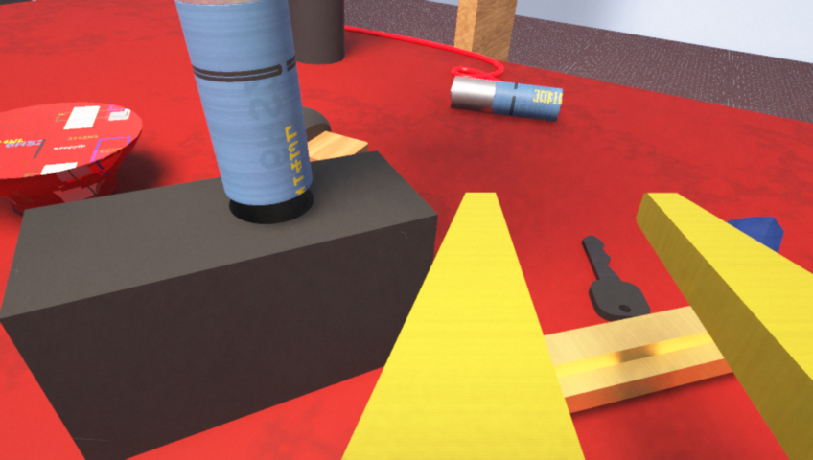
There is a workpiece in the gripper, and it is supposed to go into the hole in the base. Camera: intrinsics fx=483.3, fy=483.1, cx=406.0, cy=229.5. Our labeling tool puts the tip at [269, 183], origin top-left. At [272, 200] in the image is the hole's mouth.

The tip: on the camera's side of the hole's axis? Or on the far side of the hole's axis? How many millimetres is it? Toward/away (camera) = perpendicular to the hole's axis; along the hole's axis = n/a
3.4 mm to the camera's side
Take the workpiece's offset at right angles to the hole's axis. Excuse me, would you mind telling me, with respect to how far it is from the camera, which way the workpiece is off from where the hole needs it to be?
Too near the camera
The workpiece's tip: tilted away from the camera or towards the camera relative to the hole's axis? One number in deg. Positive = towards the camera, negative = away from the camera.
1
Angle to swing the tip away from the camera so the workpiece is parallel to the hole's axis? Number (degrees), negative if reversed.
1
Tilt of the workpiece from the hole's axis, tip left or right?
right
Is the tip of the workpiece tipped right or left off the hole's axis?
right
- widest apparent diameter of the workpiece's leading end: 88 px
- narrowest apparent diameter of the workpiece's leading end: 41 px
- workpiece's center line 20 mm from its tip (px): [253, 105]
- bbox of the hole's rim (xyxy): [228, 180, 313, 224]
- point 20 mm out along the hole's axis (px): [262, 128]
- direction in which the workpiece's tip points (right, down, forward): [0.01, 0.82, 0.58]
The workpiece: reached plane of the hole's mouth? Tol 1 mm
no
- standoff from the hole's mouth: 7.1 mm
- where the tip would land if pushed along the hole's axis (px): [272, 207]
